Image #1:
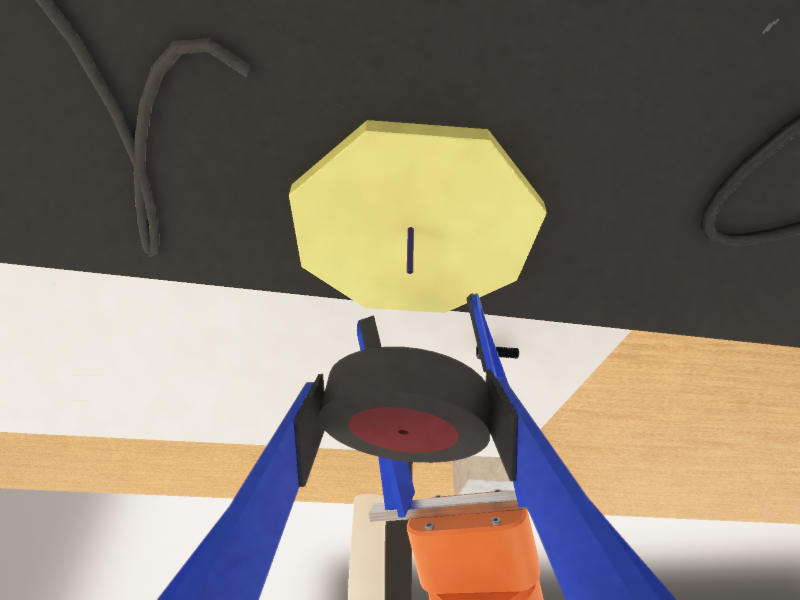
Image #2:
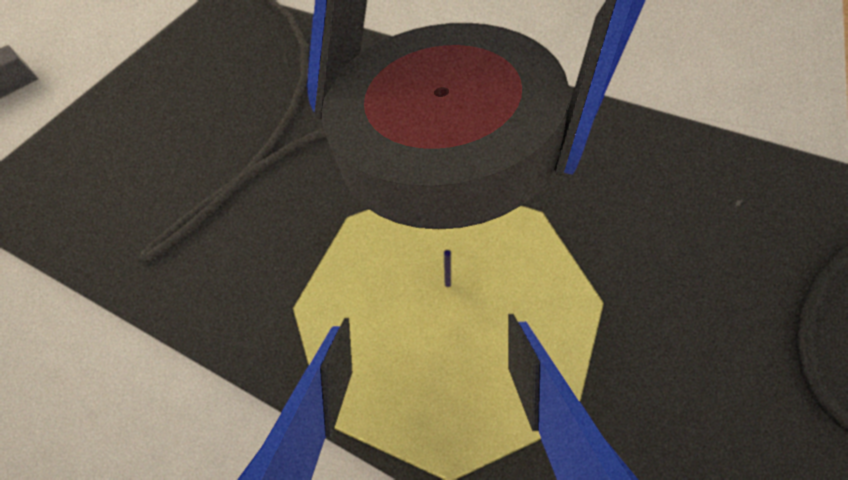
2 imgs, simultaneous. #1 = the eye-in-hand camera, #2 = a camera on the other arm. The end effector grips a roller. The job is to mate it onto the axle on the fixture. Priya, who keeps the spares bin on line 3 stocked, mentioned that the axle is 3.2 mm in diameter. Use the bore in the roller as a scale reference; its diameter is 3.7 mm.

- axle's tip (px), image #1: [410, 272]
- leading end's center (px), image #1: [408, 389]
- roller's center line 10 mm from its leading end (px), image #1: [405, 415]
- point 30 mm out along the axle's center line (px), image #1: [409, 327]
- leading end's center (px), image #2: [447, 142]
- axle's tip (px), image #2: [447, 252]
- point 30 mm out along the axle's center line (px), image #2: [446, 206]
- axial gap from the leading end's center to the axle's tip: 58 mm
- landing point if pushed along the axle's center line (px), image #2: [448, 249]
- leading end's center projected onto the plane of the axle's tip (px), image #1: [410, 270]

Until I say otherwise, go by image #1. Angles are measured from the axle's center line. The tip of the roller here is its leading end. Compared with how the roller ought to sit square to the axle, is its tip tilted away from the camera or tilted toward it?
Away from the camera

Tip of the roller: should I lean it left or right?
Left.

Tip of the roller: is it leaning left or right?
Right.

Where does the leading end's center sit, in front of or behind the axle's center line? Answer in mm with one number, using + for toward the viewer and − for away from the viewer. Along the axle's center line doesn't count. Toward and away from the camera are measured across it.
2

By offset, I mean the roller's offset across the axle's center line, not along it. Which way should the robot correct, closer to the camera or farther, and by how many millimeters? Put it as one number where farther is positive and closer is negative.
+2 mm
